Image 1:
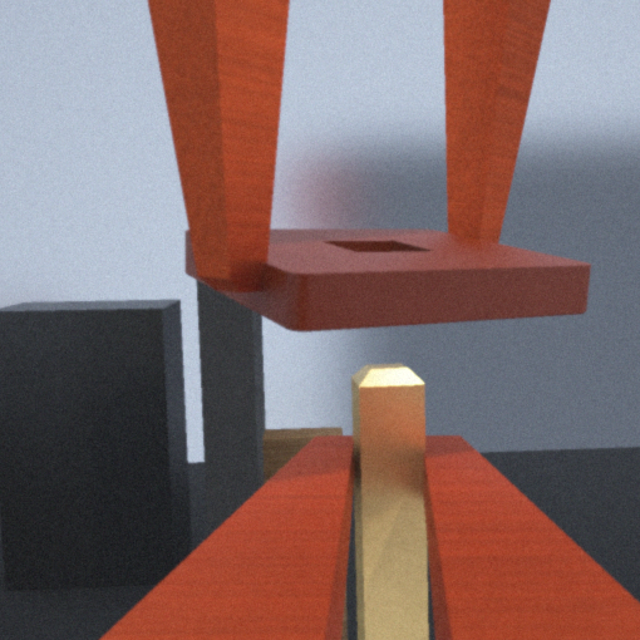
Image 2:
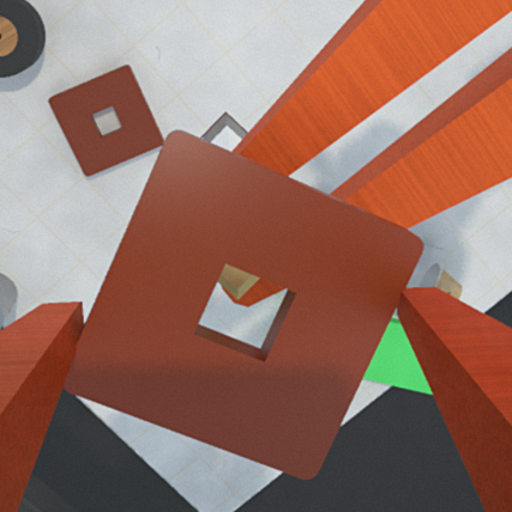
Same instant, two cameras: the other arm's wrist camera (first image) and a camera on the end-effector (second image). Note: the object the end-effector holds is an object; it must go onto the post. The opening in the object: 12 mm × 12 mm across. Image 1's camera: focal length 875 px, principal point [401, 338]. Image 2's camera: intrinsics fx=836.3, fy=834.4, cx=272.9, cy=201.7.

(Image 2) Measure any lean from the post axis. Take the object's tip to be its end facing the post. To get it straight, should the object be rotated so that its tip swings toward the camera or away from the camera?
Toward the camera

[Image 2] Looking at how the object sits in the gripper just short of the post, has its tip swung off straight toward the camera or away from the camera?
Its tip has swung 7° away from the camera.

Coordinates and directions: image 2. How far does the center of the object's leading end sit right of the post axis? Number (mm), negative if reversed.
0.2

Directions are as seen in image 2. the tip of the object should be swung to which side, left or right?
right

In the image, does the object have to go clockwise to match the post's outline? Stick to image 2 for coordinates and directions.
Yes.

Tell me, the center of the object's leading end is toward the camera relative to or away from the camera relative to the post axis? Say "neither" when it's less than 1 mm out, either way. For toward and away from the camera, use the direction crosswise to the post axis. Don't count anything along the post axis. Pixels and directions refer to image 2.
Away

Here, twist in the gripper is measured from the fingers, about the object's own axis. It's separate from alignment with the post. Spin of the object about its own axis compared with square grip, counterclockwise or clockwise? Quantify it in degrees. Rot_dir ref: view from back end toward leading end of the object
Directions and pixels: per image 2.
26° clockwise

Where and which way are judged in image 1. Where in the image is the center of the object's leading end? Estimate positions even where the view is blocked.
[374, 292]

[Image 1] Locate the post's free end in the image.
[386, 366]

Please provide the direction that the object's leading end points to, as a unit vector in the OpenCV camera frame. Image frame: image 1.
[-0.05, 0.97, 0.22]

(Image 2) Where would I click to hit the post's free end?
[237, 269]

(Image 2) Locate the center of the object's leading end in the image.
[241, 301]

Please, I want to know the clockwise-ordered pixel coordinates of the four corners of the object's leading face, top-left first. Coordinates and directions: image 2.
[171, 124], [416, 232], [306, 464], [62, 373]

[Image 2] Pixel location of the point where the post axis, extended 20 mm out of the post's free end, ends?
[241, 316]

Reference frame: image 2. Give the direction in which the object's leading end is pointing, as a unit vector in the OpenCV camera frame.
[-0.12, -0.16, 0.98]

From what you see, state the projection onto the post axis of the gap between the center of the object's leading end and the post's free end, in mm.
10.7

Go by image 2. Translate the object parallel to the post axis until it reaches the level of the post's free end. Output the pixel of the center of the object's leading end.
[239, 278]

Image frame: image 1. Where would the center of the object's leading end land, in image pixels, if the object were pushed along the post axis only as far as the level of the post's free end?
[376, 366]

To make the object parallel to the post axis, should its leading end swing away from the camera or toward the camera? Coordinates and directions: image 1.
Toward

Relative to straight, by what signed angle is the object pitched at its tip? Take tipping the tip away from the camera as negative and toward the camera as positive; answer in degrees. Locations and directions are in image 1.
-6°
